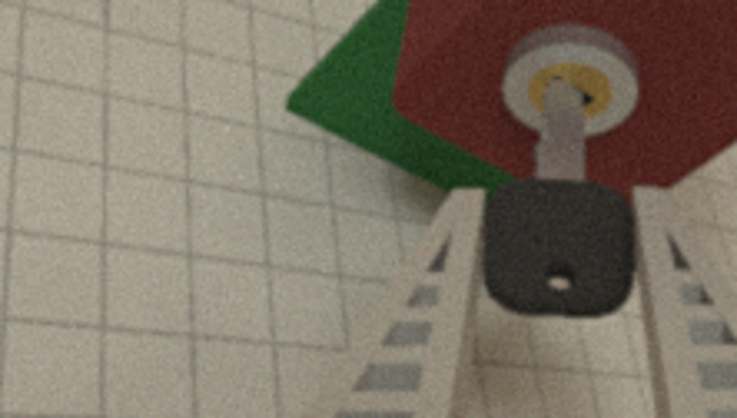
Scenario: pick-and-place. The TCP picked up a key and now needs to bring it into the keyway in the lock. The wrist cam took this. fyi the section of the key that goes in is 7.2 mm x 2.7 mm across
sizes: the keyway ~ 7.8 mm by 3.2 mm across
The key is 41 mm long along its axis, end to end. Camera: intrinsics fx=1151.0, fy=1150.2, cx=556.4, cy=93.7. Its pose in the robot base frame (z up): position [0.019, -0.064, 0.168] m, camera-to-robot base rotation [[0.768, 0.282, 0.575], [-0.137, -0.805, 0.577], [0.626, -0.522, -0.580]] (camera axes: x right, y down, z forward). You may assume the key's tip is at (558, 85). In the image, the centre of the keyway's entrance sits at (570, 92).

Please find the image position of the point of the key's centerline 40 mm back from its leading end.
(559, 304)
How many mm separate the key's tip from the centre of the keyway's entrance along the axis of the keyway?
0.2 mm
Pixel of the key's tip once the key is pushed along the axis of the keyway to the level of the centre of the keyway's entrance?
(558, 84)
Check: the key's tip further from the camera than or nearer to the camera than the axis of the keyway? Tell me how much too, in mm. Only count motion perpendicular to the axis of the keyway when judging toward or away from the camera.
nearer, 1.6 mm
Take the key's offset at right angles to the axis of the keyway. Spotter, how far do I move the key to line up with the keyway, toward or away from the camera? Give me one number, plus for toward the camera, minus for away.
-1.6 mm
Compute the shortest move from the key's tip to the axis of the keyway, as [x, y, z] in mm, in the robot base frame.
[2.4, -0.5, -0.1]
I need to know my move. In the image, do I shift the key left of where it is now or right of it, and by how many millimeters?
Right of it, 1.9 mm
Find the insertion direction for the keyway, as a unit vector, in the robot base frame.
[0.22, 0.98, 0.00]
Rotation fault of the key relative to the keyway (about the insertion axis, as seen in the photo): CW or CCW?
CCW
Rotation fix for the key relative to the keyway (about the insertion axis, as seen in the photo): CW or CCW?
CW
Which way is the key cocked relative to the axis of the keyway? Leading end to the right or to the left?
left
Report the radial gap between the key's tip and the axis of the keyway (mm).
2.5 mm
